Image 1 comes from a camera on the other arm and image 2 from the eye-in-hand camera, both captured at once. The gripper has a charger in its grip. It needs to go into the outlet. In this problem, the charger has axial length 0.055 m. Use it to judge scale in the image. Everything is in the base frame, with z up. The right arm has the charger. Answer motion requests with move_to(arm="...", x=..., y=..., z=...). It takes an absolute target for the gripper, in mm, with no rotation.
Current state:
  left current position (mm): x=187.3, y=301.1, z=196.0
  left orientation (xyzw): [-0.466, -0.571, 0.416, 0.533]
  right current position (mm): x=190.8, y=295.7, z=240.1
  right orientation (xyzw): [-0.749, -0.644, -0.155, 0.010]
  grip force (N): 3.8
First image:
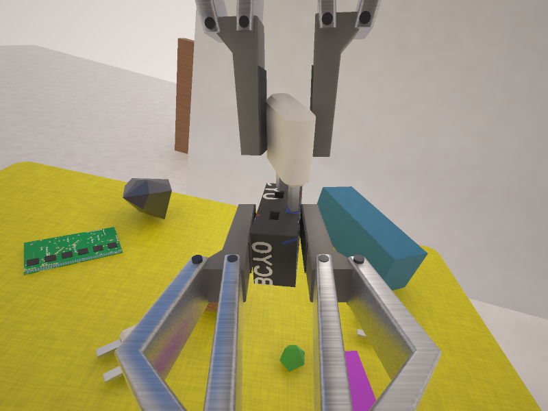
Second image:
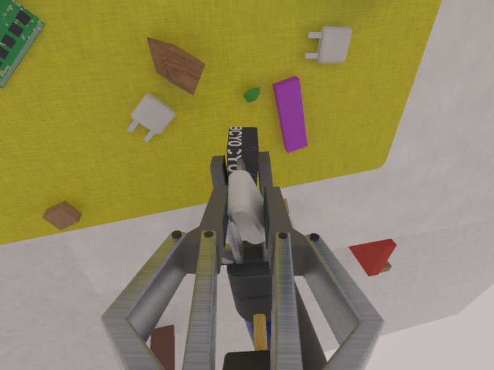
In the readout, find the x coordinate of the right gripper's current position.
190.8 mm

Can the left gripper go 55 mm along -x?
move_to(arm="left", x=132.3, y=301.1, z=196.0)
